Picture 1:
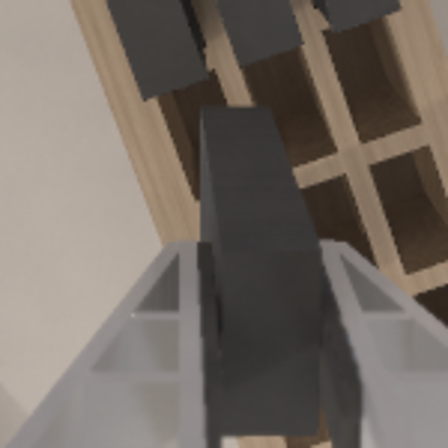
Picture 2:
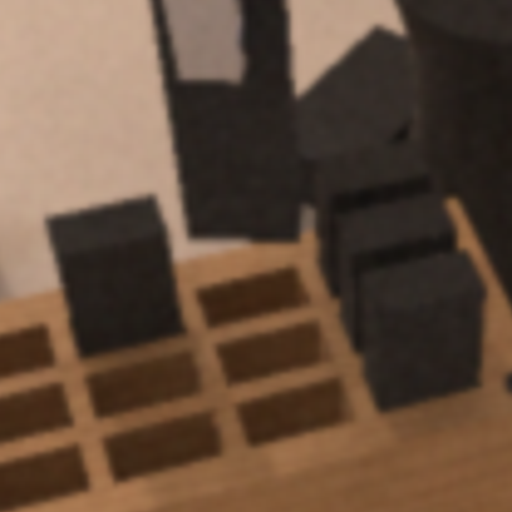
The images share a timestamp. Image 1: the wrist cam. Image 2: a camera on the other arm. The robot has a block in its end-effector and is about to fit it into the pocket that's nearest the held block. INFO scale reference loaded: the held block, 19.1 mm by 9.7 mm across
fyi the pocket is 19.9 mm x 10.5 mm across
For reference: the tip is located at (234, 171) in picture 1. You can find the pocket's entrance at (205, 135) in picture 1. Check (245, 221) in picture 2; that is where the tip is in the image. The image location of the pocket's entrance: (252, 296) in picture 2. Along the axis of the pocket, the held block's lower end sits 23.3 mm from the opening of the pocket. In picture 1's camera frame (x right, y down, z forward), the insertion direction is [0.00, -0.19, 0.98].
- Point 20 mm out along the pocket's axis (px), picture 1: (208, 169)
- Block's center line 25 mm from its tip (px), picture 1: (245, 226)
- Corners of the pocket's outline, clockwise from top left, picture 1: (153, 89), (215, 68), (256, 181), (195, 202)
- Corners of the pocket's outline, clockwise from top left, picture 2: (193, 288), (296, 264), (312, 304), (207, 329)
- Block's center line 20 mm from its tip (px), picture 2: (236, 135)
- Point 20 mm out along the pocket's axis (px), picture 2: (244, 220)
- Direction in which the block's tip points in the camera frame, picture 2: [-0.07, 0.58, 0.81]
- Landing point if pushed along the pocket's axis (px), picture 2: (255, 311)
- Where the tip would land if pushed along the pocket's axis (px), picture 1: (227, 131)
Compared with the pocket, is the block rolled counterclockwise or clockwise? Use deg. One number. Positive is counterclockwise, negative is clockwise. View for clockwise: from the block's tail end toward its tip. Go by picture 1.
-20
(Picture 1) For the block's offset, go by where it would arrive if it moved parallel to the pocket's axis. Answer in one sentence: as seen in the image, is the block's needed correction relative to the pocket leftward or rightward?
Its needed correction is leftward.
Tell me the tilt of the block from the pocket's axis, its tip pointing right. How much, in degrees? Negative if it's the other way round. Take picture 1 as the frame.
-1
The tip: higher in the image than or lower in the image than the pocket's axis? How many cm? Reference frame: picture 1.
0.07 cm higher
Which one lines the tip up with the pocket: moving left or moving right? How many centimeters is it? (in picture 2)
0.02 cm left
